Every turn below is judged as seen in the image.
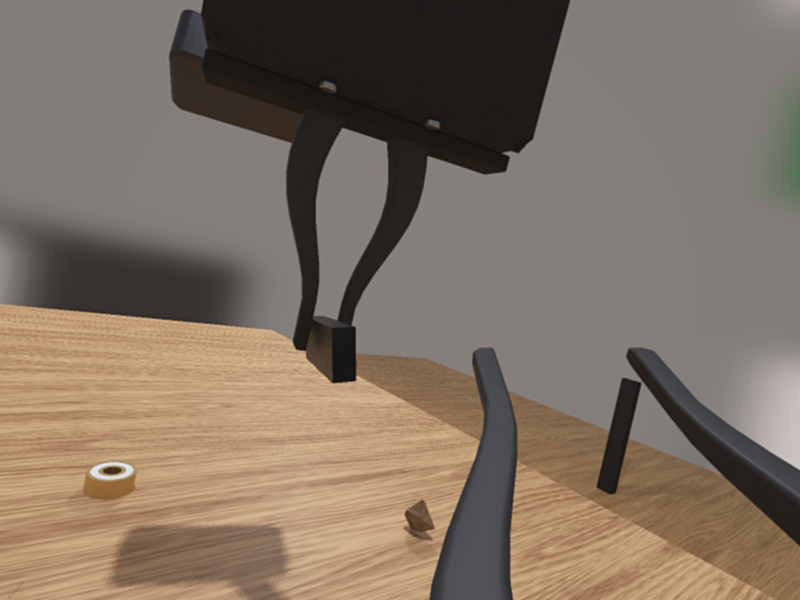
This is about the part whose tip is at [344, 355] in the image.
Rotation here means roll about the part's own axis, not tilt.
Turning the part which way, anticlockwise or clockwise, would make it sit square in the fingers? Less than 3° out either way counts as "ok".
clockwise
